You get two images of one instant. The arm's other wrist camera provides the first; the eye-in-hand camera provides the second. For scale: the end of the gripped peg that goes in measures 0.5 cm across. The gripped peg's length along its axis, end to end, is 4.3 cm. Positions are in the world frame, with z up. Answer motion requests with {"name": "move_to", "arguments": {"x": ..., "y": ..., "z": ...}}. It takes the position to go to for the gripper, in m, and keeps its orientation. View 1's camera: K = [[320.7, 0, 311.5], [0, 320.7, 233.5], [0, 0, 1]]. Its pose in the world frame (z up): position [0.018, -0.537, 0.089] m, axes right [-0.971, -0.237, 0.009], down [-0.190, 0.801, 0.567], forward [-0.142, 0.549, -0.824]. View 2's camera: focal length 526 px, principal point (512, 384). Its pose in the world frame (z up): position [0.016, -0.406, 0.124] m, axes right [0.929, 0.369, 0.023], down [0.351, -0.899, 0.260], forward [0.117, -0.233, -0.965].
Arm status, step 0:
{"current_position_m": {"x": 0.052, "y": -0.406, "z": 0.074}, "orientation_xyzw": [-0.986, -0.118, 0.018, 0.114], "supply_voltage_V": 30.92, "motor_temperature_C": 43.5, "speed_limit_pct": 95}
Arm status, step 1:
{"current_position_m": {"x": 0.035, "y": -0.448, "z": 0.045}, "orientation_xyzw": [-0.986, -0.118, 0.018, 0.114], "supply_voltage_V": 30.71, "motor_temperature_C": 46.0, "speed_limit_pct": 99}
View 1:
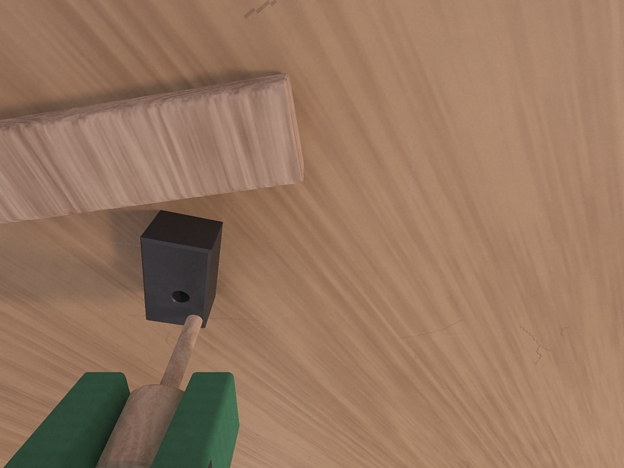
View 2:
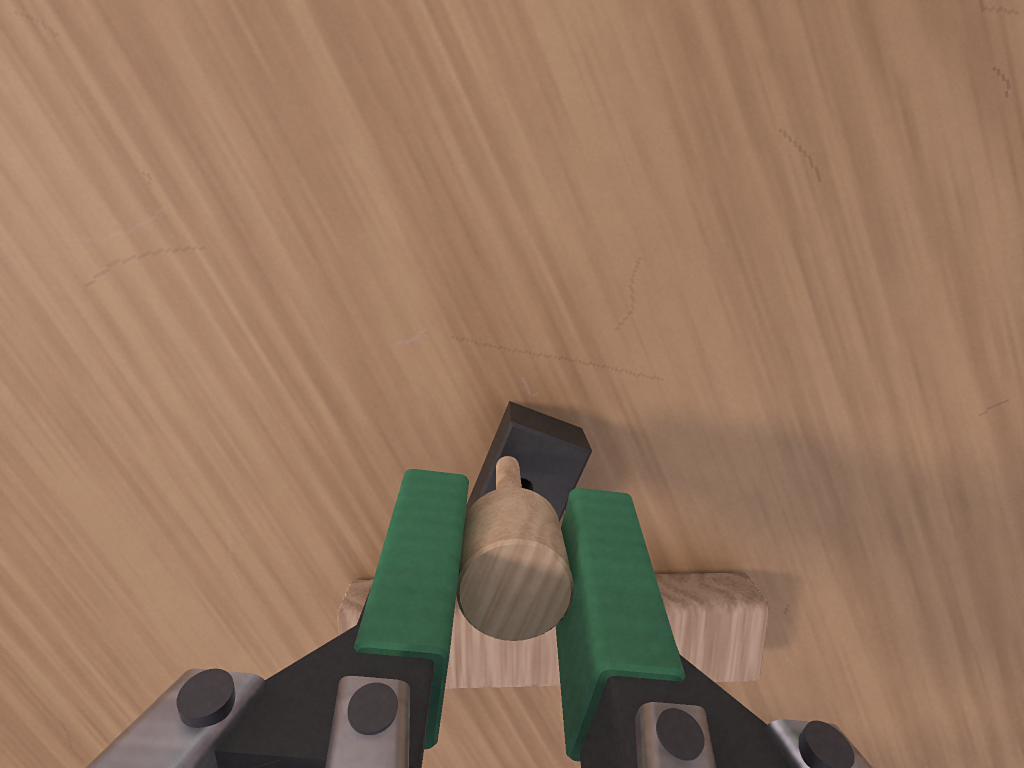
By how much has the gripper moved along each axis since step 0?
{"x": -0.017, "y": -0.042, "z": -0.029}
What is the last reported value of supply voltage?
30.71 V
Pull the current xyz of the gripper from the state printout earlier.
{"x": 0.035, "y": -0.448, "z": 0.045}
